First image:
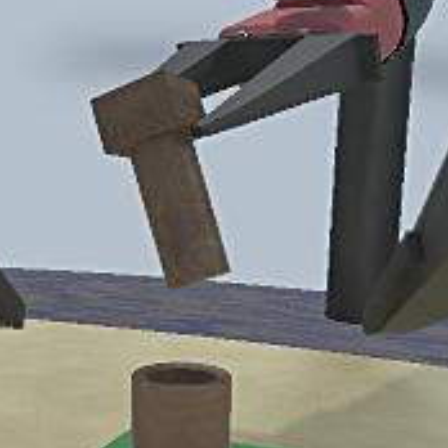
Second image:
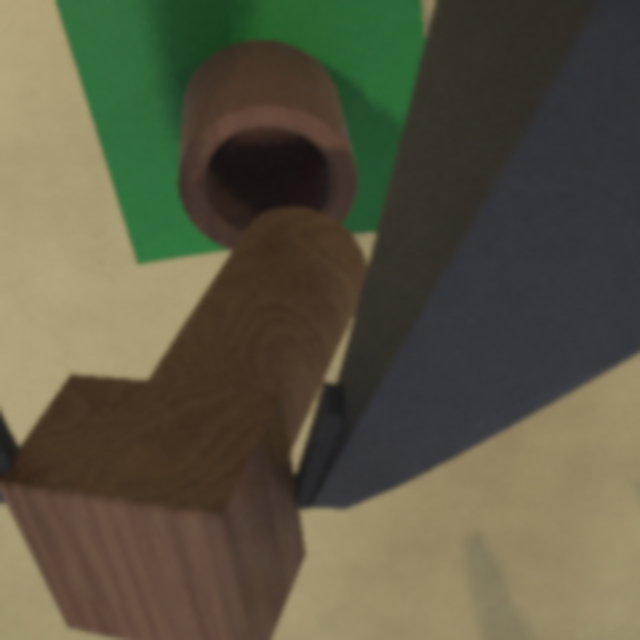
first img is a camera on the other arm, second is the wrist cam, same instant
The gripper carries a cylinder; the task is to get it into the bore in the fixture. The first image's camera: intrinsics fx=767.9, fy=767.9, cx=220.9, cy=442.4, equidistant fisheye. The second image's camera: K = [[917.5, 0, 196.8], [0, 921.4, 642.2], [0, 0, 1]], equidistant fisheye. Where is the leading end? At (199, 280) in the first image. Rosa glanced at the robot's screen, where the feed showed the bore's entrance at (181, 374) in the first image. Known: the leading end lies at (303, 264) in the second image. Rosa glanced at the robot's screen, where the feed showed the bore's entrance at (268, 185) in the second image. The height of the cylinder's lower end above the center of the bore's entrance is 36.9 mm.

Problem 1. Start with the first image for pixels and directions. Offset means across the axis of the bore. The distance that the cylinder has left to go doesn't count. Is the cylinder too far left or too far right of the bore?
right
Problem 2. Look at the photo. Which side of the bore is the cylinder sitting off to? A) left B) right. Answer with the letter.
B
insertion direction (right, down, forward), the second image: [0.02, -0.85, 0.53]
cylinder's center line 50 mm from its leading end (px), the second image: (207, 438)
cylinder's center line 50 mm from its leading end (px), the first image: (163, 157)
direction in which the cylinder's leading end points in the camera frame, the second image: [0.36, -0.79, 0.49]
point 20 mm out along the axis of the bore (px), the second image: (271, 232)
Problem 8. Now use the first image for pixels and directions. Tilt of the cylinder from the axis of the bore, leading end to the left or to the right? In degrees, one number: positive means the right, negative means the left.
17
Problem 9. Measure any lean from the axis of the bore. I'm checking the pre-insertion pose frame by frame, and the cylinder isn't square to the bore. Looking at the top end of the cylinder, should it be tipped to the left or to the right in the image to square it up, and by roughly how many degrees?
To the right, about 17°
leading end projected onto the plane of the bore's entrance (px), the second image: (291, 171)
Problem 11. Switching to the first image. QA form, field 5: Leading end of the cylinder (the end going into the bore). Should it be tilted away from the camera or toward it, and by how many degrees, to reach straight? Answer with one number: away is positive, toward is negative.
11°
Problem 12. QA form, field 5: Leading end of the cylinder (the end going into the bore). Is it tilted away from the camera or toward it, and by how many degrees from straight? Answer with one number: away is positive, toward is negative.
-11°
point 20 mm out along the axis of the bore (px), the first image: (182, 324)
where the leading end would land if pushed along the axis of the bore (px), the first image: (197, 374)
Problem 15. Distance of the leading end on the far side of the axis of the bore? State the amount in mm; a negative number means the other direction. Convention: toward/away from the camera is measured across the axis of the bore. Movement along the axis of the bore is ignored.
0.4
